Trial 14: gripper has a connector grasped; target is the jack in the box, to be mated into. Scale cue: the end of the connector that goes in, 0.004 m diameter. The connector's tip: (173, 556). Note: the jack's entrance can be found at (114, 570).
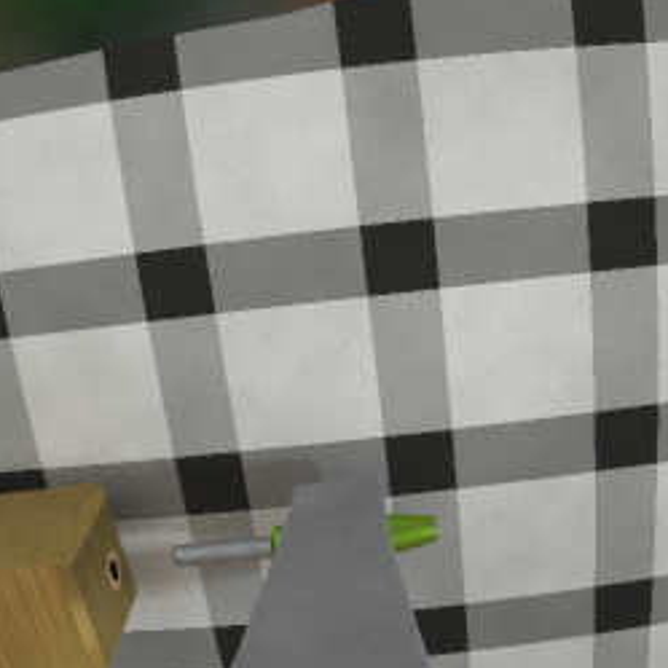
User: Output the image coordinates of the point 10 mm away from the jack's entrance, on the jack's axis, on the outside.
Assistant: (165, 564)

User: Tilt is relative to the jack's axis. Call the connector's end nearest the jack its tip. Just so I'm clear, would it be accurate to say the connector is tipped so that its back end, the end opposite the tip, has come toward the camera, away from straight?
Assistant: No

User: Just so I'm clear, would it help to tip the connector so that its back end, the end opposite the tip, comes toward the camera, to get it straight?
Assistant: Yes

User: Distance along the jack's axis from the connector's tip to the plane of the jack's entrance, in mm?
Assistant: 13 mm

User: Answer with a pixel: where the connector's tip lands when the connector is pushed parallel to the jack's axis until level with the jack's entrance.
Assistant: (106, 563)

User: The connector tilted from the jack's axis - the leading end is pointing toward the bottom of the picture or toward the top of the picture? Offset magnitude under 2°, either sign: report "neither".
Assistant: neither

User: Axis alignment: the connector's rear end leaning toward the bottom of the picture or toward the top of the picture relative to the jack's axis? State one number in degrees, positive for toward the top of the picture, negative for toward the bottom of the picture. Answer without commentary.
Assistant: -1

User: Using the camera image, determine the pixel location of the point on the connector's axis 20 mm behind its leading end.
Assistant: (286, 545)

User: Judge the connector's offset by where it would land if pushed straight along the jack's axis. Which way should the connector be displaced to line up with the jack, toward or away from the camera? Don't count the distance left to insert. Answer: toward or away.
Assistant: away

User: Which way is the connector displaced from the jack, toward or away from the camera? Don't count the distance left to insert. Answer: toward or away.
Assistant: toward

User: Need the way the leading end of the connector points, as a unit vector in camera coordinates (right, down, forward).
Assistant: [-0.99, 0.11, -0.04]

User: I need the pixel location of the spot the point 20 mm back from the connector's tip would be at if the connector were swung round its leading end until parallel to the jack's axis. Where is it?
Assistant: (285, 543)
